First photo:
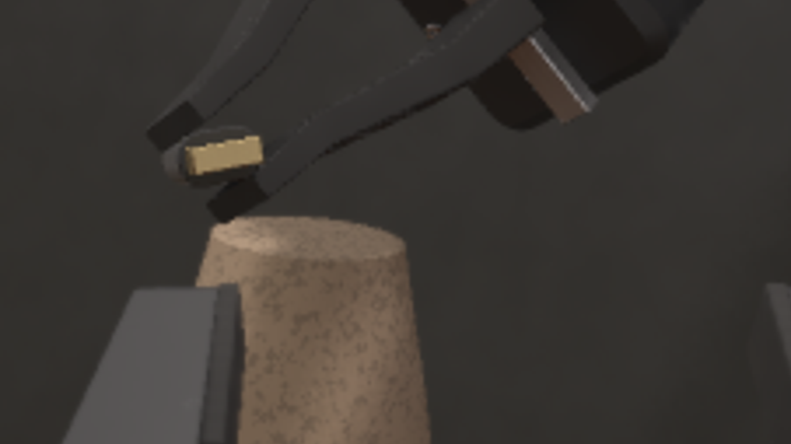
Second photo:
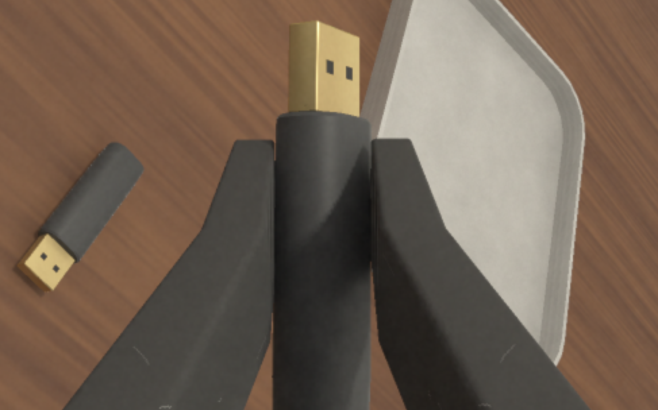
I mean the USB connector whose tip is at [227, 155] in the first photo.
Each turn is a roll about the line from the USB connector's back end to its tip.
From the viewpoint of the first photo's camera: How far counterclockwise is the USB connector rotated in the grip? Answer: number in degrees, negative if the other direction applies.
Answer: -30
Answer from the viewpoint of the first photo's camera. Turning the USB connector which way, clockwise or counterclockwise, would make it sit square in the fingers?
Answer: counterclockwise
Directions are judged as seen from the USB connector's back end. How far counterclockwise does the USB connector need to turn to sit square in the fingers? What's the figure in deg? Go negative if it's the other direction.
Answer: -30
